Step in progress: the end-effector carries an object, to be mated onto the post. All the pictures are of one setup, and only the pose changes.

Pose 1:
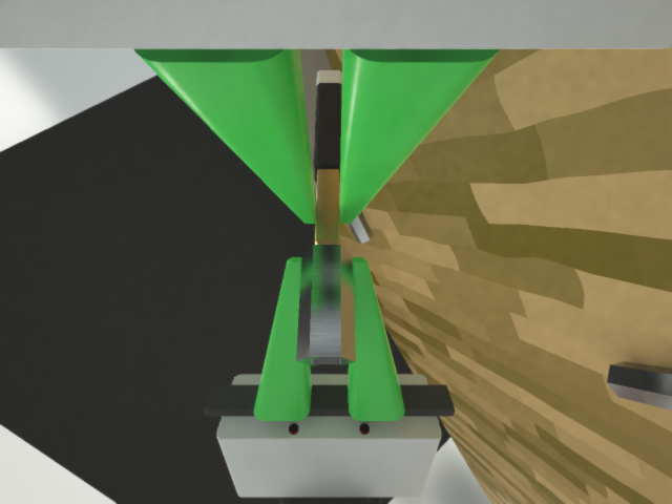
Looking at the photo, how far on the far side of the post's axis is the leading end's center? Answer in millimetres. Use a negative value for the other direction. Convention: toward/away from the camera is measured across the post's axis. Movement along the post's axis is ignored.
0
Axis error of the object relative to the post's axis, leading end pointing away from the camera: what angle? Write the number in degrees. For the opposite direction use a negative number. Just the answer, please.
0
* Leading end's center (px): (327, 254)
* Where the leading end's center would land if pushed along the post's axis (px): (327, 249)

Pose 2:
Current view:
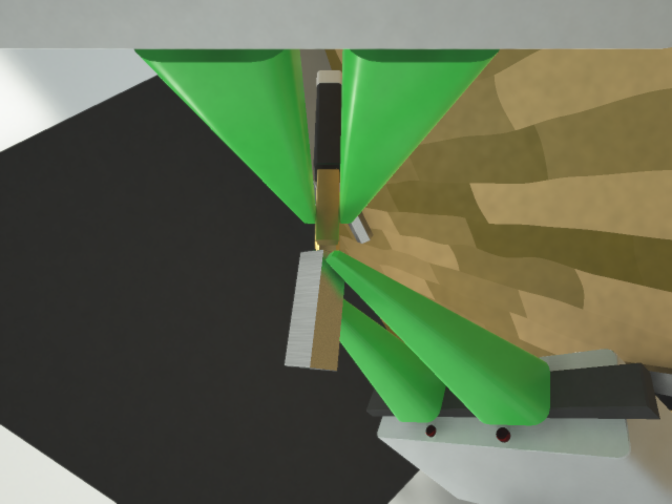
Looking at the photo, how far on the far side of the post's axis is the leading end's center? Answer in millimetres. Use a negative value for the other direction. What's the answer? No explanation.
-1
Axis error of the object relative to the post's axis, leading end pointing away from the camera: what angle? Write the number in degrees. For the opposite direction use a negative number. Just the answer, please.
-7
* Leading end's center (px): (324, 258)
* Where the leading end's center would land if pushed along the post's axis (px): (324, 248)

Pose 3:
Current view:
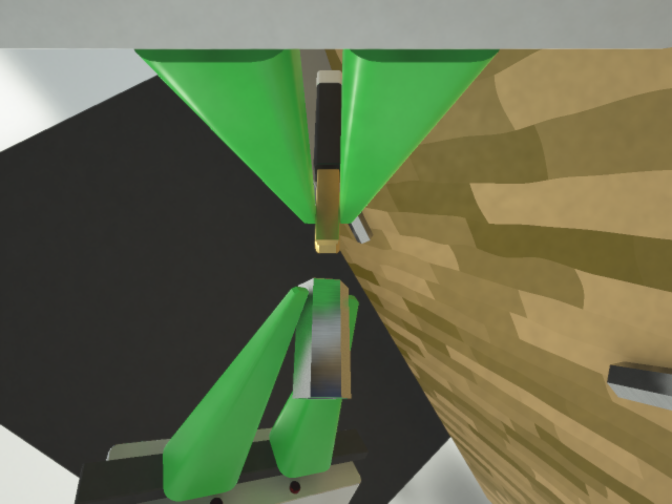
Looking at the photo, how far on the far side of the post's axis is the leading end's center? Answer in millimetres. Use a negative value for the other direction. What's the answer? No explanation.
6
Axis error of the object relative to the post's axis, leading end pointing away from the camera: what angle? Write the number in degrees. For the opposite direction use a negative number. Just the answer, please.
-2
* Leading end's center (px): (323, 286)
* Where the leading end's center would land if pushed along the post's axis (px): (324, 256)

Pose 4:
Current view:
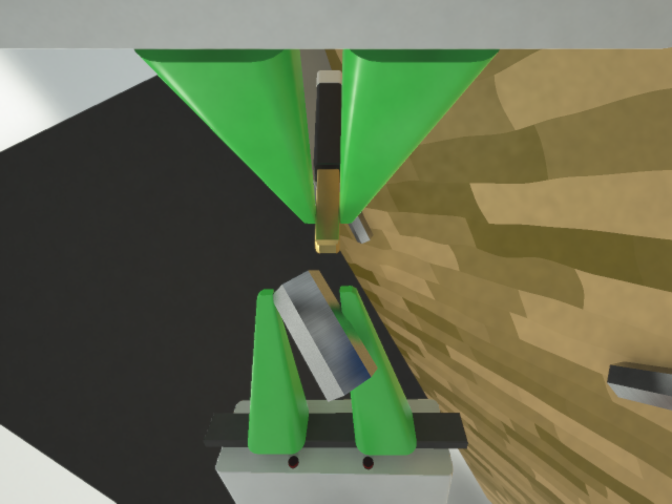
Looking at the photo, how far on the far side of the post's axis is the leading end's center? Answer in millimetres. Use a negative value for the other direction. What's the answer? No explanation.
-2
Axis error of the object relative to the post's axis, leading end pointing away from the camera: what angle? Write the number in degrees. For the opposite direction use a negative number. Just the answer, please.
-10
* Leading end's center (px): (295, 282)
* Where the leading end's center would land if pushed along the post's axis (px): (297, 245)

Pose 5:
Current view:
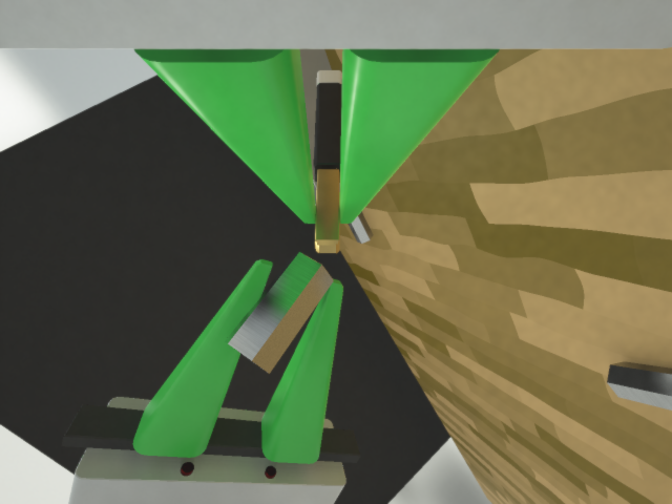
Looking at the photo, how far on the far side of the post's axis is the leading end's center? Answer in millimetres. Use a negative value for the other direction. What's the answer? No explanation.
3
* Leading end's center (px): (312, 267)
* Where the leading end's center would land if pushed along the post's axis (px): (313, 252)

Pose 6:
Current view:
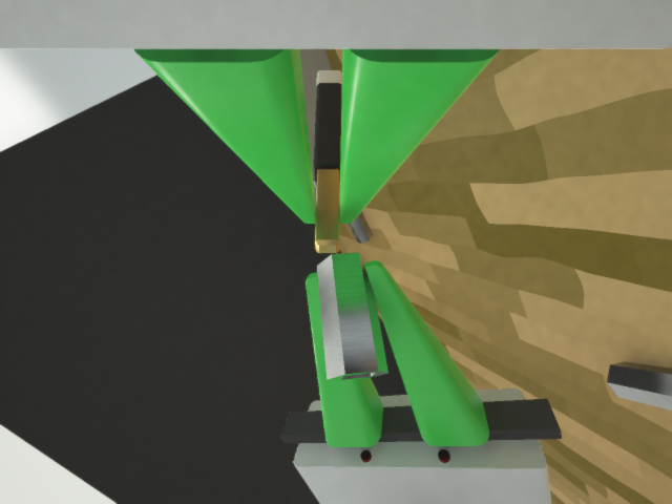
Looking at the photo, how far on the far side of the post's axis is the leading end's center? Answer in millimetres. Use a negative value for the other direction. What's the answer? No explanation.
-3
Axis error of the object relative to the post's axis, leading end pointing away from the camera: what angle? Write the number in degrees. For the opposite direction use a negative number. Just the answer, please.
0
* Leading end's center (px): (343, 263)
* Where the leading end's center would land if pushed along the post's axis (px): (343, 246)
